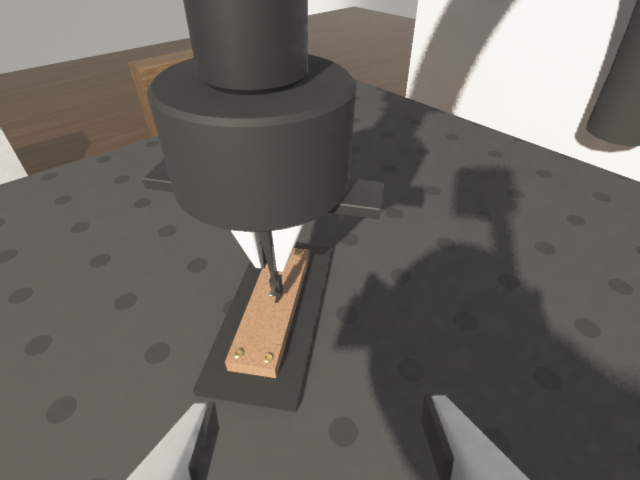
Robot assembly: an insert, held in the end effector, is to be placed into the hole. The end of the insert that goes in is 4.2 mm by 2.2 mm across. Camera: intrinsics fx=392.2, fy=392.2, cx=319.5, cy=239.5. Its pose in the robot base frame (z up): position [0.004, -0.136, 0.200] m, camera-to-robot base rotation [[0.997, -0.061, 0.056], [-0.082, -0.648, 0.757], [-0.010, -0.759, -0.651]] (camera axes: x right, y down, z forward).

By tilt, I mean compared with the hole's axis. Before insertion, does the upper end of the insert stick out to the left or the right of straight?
left
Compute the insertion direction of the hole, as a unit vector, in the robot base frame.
[0.00, 0.00, -1.00]
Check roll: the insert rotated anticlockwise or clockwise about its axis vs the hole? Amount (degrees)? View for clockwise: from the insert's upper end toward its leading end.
Can't tell exactly from this view: probably between 20.0° clockwise and 25.0° anticlockwise. I'd look again from closer, or from another side.
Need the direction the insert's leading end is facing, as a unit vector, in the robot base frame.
[0.04, -0.01, -1.00]
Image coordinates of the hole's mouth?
x=277, y=300
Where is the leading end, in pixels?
x=278, y=298
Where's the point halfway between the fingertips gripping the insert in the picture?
x=271, y=264
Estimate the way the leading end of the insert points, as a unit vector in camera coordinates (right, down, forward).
[0.05, 0.76, 0.65]
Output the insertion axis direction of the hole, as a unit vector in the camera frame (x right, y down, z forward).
[0.01, 0.76, 0.65]
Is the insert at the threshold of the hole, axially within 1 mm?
yes
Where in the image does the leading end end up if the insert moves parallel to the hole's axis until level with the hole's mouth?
x=279, y=299
